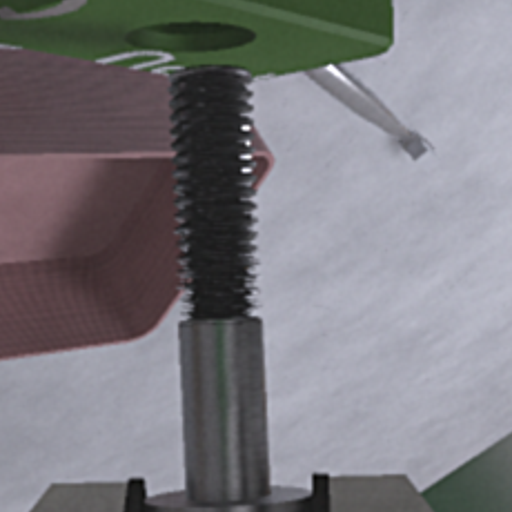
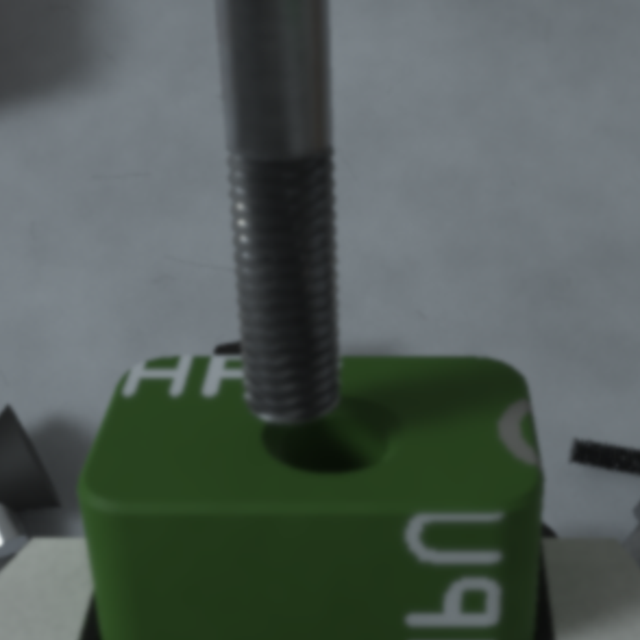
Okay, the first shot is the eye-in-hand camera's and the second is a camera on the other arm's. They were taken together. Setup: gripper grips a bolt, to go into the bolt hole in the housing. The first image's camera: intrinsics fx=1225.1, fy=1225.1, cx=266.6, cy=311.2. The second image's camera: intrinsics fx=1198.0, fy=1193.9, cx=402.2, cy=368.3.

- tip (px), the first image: [209, 73]
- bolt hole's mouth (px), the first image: [190, 37]
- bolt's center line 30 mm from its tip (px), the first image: [224, 402]
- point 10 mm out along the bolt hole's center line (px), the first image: [193, 150]
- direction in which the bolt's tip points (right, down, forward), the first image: [-0.04, -1.00, 0.02]
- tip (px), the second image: [293, 400]
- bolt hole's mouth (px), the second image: [333, 433]
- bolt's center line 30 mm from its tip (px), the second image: [274, 38]
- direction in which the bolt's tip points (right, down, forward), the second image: [0.00, 0.85, 0.52]
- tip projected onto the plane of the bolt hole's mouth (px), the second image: [294, 427]
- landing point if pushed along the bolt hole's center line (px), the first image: [208, 44]

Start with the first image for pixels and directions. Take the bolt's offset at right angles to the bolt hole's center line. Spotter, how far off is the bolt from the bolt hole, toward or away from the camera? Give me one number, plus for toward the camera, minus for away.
-2.9 mm

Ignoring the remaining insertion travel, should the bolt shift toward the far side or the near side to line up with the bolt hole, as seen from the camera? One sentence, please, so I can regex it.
It should shift toward the near side.

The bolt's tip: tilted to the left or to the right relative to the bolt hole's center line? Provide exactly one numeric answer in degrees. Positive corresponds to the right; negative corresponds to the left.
-1

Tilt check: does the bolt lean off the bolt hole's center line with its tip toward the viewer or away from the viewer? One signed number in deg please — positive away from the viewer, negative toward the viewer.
1
